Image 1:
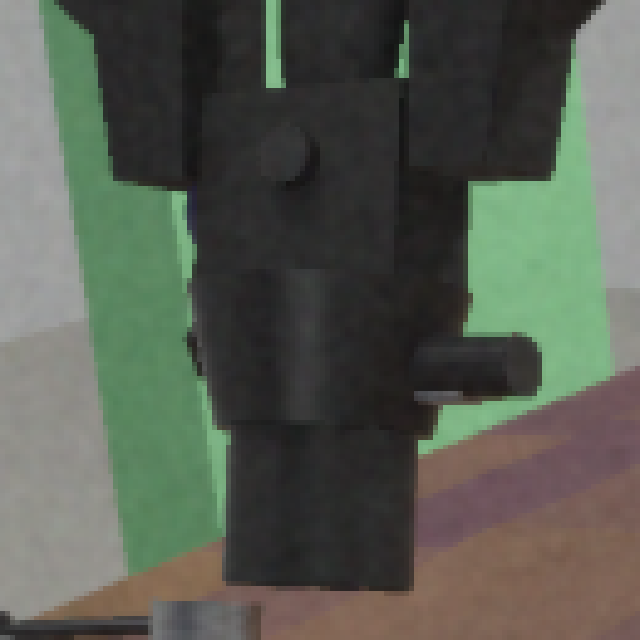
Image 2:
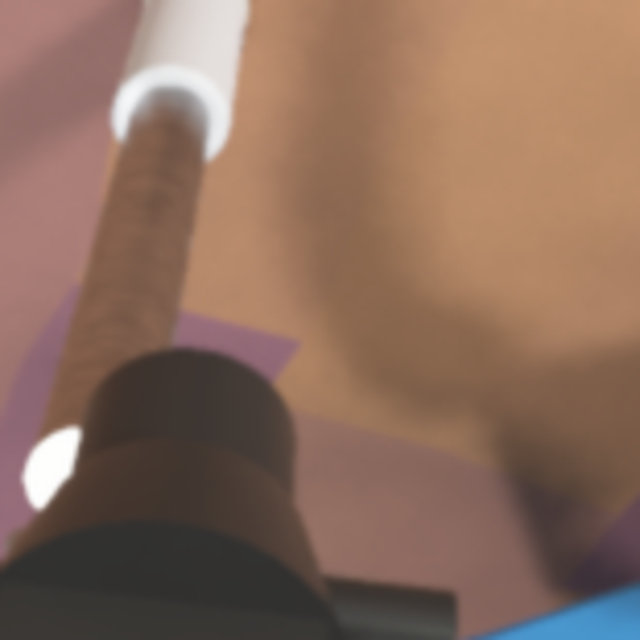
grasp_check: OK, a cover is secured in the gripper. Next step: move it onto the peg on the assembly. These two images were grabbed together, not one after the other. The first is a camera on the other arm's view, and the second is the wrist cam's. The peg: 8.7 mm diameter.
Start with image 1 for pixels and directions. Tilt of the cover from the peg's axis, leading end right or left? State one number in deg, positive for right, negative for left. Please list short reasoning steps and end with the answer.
Leading end at (317, 588)
30 mm back along its center line: (332, 214)
If it were straight, that would be at (332, 214)
The difference has a component of 0.0 px right
At about 12.49 px/mm, that's 0.0 / 12.49 = 0.0 mm
Its back end leans asin(0.0 / 30) = 0° that way
=> 0
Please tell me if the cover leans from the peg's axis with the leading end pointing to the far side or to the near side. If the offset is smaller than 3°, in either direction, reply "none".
none
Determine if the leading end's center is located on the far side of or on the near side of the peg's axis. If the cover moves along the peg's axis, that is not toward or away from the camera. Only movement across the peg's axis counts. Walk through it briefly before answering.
Image 1: leading end at (317, 588), peg at (206, 601)
Image 2: leading end at (188, 438), peg at (88, 481)
Let g be the gap along the axis, d the offset away from image 1's camera, and s the offset to the right in image 1
s ≈ 8.6 mm
In image 1 it looks 1.4 mm out along the axis: 1.0 g - 0.01 d = 1.4
In image 2 it looks -4.1 mm out along the axis: 0.6 g - 0.64 d - 0.48 s = -4.1
Solving: g = 1.4 mm, d = 1.3 mm
=> far side
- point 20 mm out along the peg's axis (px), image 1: (218, 348)
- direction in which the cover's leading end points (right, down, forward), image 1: [-0.04, 0.99, -0.12]
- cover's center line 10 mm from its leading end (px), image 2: (175, 530)
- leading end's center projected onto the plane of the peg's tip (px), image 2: (190, 426)
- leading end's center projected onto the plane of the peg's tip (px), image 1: (316, 606)
